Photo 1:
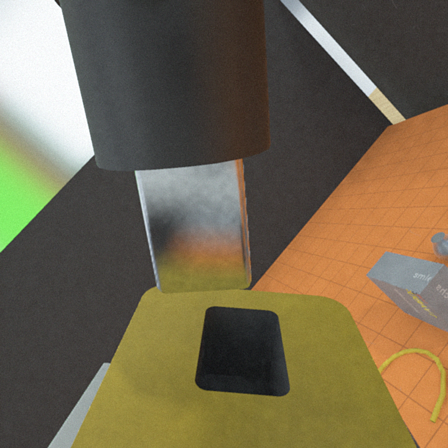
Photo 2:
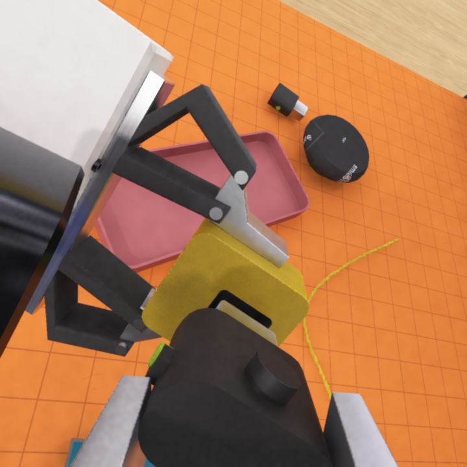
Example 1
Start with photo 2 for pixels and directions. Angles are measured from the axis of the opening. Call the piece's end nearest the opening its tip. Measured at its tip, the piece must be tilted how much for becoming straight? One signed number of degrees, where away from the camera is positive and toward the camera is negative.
-8.3°

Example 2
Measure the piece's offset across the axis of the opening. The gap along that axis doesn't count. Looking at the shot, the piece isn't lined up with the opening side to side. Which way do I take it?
Left

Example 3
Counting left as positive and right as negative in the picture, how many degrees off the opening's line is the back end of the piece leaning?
-3.5°

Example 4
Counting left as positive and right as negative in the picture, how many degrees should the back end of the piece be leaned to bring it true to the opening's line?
3.5°

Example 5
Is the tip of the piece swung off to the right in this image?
No.

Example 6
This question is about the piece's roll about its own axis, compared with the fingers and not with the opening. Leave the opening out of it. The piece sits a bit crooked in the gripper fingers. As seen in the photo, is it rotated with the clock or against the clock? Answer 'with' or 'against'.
with

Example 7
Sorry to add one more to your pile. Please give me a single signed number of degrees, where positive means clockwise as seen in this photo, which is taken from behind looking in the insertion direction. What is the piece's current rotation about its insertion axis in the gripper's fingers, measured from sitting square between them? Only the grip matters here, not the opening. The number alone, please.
29.9

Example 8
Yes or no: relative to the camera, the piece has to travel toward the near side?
No
